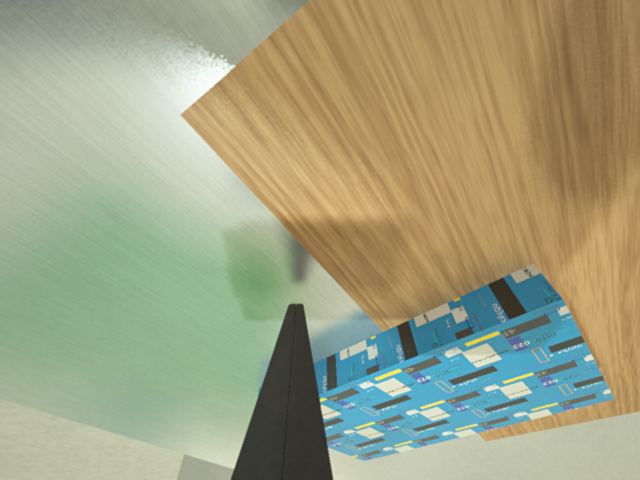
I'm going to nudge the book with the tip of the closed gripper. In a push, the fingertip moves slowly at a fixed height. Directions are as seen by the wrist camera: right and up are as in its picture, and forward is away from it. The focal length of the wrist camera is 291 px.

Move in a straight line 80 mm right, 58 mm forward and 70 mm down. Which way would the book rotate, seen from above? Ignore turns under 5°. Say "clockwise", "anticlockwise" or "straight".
straight

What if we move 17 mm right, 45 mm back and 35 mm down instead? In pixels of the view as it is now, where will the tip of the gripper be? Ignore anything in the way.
[338, 455]
